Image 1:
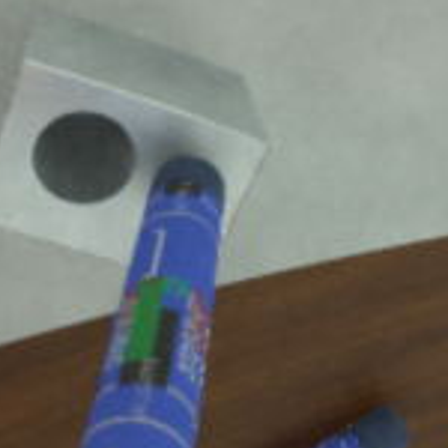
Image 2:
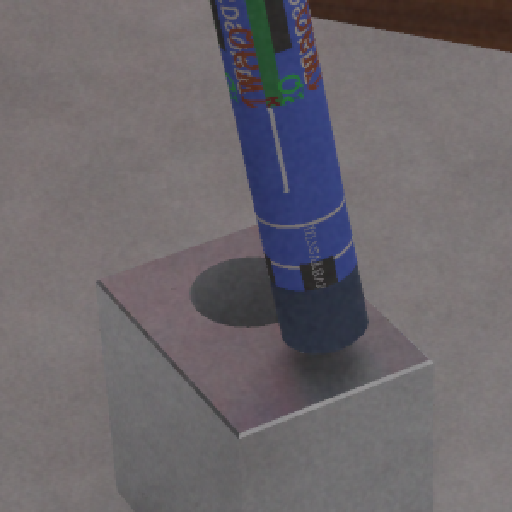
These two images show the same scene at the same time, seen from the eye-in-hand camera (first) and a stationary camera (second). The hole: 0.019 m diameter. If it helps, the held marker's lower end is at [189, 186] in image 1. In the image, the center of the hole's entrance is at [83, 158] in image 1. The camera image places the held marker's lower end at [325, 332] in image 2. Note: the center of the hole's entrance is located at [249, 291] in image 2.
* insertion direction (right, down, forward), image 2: [0.01, 0.78, 0.62]

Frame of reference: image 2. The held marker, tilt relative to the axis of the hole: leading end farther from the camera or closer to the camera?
closer

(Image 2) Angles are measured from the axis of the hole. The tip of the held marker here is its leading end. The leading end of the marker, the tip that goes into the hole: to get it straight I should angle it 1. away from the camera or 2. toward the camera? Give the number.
1
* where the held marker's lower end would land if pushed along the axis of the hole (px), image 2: [326, 348]
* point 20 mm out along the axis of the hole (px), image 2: [243, 185]

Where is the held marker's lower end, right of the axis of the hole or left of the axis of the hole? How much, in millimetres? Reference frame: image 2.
right, 11.5 mm

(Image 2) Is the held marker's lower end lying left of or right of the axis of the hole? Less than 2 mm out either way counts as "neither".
right
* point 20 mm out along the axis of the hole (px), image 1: [80, 203]
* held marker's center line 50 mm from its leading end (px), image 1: [158, 342]
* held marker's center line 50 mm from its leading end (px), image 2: [266, 40]

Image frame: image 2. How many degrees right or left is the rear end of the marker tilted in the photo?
8° left.

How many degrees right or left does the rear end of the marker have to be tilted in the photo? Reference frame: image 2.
8° right.

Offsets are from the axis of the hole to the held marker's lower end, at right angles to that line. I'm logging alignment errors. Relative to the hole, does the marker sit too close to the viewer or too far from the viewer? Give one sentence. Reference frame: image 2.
It sits too close to the viewer.

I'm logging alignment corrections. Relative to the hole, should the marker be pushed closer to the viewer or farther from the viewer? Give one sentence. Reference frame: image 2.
It should be pushed farther from the viewer.
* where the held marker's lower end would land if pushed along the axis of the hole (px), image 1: [188, 180]

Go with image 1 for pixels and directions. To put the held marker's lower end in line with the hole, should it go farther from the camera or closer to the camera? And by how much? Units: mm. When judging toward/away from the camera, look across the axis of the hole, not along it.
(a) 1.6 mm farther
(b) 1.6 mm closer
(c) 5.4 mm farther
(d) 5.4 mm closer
d

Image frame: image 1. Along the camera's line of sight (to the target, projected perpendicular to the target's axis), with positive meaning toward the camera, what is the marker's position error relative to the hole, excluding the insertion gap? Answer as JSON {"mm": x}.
{"mm": -5.4}

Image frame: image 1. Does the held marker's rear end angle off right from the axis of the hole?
no

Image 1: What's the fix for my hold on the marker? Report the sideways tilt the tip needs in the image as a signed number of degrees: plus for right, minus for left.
-9°
